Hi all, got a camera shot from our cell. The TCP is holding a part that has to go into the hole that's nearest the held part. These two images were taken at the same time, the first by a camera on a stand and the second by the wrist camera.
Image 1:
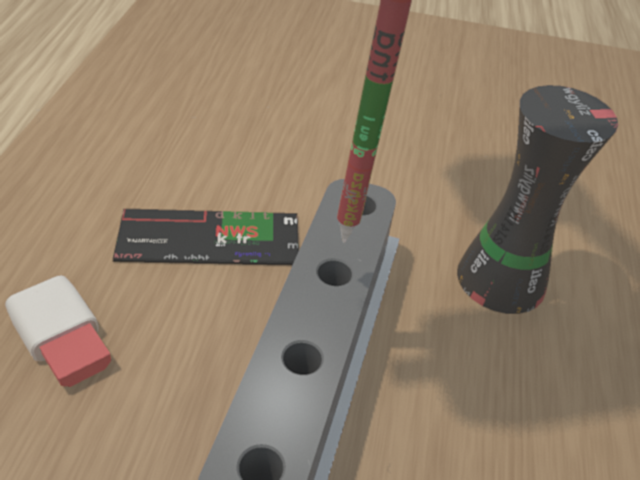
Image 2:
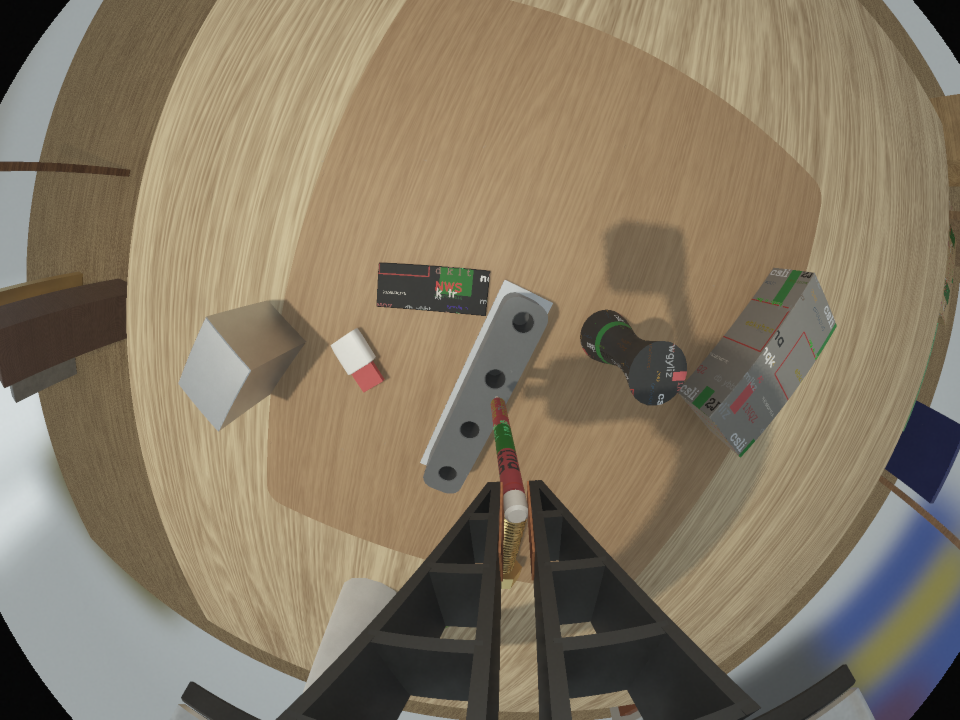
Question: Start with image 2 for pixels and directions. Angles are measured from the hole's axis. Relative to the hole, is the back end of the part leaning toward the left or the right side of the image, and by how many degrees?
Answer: Toward the right side, 3 degrees
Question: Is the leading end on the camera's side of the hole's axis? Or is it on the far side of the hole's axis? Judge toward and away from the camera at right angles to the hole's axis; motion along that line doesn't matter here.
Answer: far side
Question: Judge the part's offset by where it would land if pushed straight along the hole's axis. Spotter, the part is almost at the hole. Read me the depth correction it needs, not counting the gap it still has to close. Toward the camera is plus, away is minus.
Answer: +3.4 mm
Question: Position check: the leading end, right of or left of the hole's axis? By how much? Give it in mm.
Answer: right, 0.3 mm
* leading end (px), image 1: (343, 242)
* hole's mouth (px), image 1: (334, 272)
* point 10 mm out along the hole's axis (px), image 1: (338, 251)
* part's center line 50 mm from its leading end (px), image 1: (372, 109)
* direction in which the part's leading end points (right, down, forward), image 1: [-0.13, 0.71, 0.69]
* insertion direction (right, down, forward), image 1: [-0.09, 0.71, 0.70]
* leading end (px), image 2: (496, 396)
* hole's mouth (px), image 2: (495, 379)
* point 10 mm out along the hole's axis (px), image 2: (495, 385)
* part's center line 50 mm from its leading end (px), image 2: (504, 442)
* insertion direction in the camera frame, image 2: [0.00, -0.28, 0.96]
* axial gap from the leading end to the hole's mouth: 17.7 mm
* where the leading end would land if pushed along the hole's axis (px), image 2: (496, 385)
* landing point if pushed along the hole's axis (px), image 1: (337, 279)
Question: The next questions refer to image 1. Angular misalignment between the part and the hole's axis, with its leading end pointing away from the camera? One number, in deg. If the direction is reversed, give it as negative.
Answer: -1
